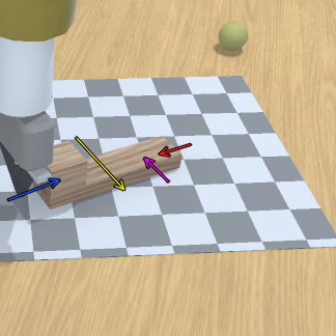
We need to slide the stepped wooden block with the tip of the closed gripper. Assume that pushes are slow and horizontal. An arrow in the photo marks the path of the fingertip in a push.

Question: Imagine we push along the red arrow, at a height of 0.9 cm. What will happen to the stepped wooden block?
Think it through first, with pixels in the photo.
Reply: The push goes from [190, 144] to [160, 154].
In the photo, it goes mostly left.
The center of mass is at [94, 169]. Projected to the push's height, it's at [94, 174].
The push's line passes through the center of mass.
Pushing left, through the center of mass, slides it with almost no turn.
Answer: It slides along with almost no turn.
